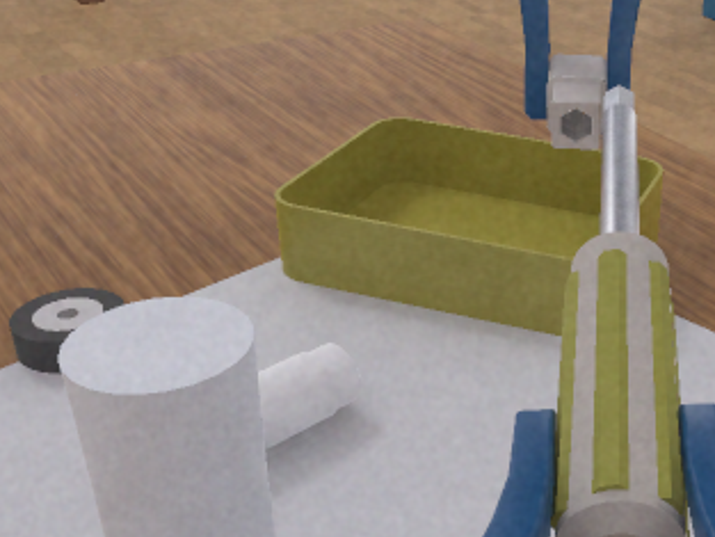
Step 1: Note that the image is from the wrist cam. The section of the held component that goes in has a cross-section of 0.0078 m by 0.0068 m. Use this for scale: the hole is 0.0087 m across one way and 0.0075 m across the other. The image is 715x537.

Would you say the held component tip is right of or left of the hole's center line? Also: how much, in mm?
Right, 10.4 mm

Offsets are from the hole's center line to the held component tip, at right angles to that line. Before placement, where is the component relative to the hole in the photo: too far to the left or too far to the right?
It's too far to the right.

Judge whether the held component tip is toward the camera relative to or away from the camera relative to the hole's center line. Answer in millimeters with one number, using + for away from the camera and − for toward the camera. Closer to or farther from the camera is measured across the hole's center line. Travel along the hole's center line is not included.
-8.2

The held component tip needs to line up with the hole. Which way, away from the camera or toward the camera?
Away

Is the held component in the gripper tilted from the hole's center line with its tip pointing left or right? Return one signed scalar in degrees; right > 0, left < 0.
1

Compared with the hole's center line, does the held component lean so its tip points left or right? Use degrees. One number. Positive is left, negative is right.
-1

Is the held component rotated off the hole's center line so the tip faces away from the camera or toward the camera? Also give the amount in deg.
Toward, 1 deg

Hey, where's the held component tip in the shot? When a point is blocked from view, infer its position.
(619, 99)

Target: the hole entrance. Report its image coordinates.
(575, 126)

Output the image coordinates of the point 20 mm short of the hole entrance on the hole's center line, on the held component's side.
(574, 166)

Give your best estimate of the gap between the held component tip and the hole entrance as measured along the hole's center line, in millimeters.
1.8 mm

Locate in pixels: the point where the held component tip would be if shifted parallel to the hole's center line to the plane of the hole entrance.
(619, 95)

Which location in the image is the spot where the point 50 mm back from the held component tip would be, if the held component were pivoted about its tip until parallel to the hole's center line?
(622, 209)

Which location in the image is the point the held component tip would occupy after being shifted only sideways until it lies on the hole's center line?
(575, 129)
